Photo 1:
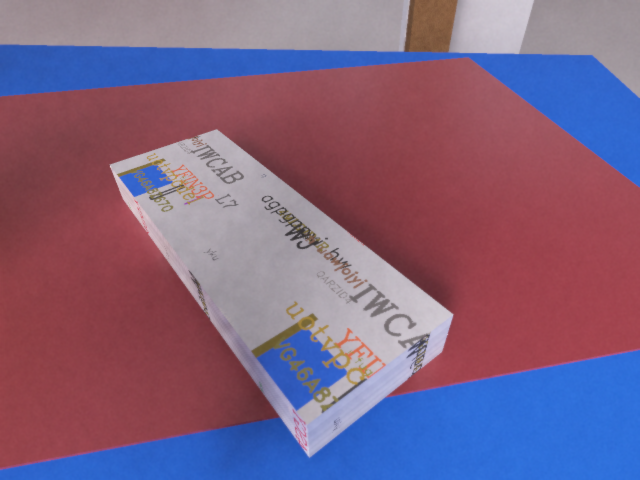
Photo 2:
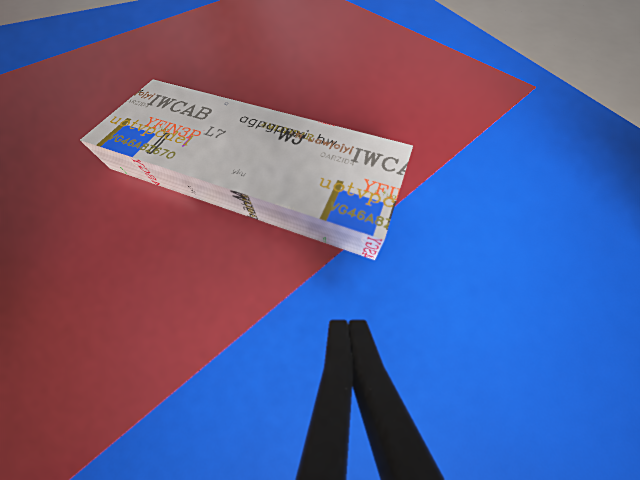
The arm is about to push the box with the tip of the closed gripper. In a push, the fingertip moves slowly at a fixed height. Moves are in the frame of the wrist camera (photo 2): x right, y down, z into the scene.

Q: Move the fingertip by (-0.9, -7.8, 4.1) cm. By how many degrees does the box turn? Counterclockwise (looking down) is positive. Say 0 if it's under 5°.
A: 22

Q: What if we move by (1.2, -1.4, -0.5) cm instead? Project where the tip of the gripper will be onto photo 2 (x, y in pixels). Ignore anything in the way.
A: (380, 300)

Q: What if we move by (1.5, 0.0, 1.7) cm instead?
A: (375, 318)

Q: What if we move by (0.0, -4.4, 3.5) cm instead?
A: (340, 225)

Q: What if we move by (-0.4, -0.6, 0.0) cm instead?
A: (336, 317)

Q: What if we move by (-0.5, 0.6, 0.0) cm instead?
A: (334, 349)
